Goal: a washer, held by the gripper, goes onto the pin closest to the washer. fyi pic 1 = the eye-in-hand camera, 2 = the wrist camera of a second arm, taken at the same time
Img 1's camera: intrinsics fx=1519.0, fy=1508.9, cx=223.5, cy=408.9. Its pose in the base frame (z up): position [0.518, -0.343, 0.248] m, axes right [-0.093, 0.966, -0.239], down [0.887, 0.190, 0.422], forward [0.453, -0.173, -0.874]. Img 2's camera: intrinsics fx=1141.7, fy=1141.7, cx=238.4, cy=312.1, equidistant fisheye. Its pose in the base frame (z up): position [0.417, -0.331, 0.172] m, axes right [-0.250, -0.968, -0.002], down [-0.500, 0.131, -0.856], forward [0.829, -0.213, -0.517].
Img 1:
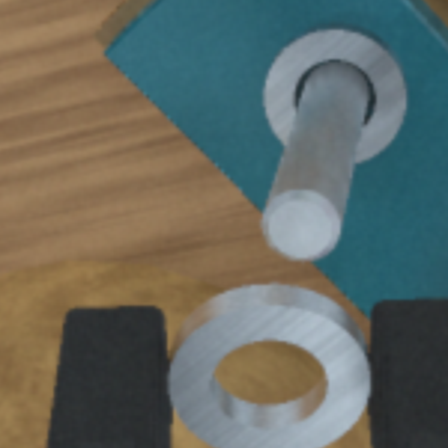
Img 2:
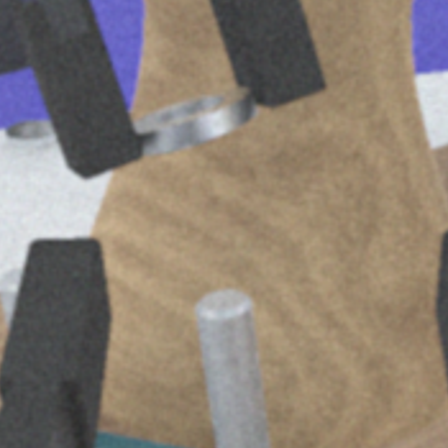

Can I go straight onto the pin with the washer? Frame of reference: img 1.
No. Swing the washer's back end 10 degrees left and 8 degrees closer to the camera, pivoting on its leading end. Shift the washer 2.3 mm closer to the camera. Then slide it straight on.
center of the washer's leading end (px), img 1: (268, 361)
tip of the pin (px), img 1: (300, 229)
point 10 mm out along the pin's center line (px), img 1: (290, 263)
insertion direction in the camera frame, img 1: [0.15, -0.51, 0.85]
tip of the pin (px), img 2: (222, 300)
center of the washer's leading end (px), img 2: (196, 132)
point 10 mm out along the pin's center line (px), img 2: (215, 248)
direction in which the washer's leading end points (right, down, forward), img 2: [0.30, 0.89, 0.34]
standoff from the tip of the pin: 30.2 mm
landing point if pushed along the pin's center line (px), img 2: (219, 294)
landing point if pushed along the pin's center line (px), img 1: (299, 246)
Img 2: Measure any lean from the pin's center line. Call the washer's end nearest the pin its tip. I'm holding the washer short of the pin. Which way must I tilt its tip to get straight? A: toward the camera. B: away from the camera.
B
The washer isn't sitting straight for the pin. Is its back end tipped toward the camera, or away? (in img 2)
Away
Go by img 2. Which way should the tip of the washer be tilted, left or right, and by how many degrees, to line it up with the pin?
Left, 10 degrees
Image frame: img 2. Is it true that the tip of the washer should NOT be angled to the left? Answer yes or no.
no
